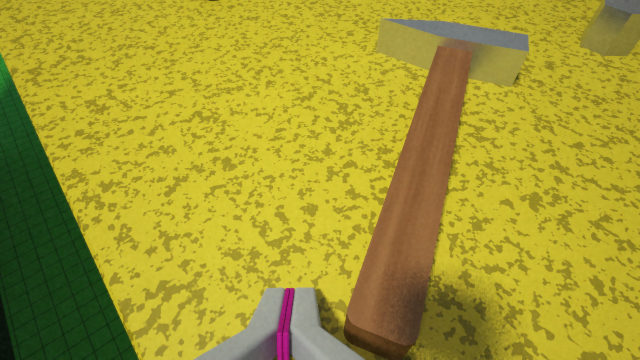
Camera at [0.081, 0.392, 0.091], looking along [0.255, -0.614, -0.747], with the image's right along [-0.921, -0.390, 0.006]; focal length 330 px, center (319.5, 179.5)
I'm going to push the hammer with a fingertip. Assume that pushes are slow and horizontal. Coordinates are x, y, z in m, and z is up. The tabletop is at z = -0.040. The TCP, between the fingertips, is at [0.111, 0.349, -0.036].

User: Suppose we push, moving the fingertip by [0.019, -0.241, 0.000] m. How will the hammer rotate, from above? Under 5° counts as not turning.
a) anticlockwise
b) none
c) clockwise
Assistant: c

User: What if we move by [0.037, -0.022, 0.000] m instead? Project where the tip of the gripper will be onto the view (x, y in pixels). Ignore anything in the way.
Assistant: [239, 225]

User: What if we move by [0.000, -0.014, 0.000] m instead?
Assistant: [305, 269]
